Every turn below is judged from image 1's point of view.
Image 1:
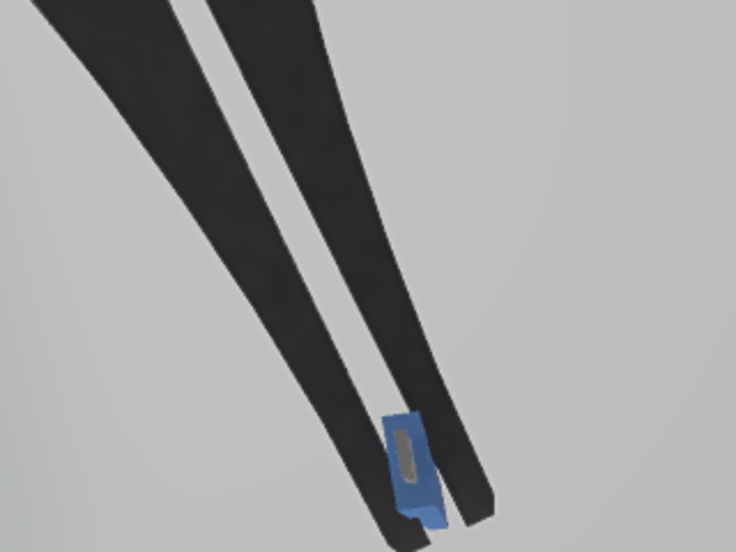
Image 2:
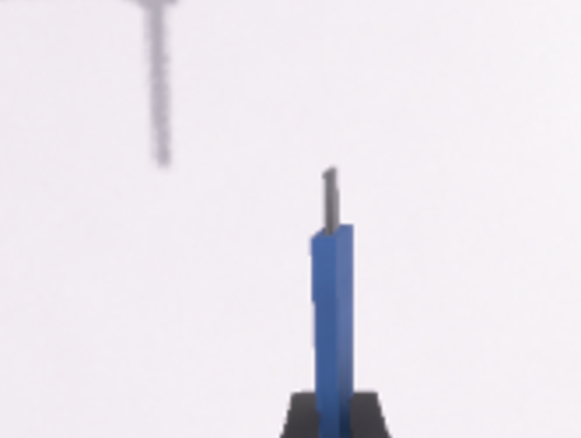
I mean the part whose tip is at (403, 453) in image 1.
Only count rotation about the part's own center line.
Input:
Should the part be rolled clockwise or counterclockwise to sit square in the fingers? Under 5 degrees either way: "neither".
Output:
counterclockwise
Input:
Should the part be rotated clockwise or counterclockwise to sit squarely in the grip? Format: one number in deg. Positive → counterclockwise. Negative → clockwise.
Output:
+16.6
